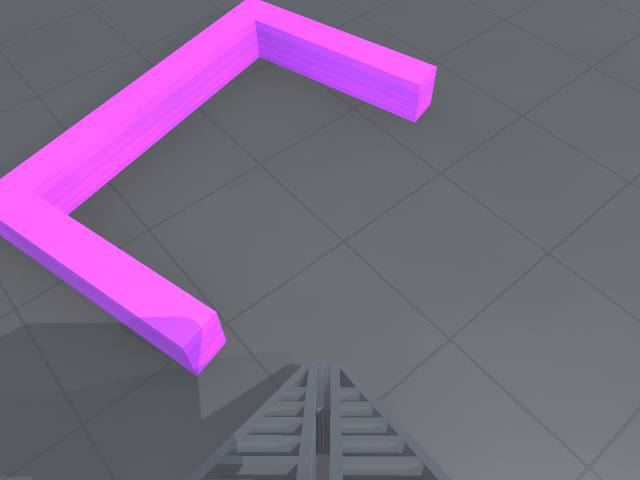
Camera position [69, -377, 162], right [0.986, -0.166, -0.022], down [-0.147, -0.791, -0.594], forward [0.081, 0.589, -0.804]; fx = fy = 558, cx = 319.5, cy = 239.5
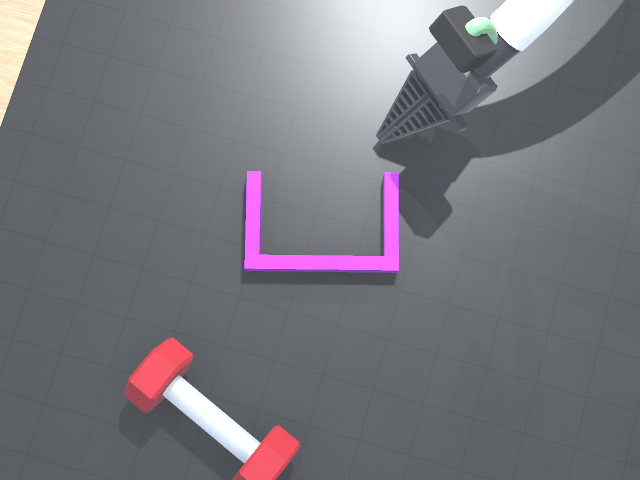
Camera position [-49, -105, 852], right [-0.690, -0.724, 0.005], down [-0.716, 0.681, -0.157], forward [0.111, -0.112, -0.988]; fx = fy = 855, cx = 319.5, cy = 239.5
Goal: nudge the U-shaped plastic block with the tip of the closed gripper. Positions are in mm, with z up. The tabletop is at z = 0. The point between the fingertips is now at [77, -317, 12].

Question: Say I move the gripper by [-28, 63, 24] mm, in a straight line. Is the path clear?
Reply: Yes
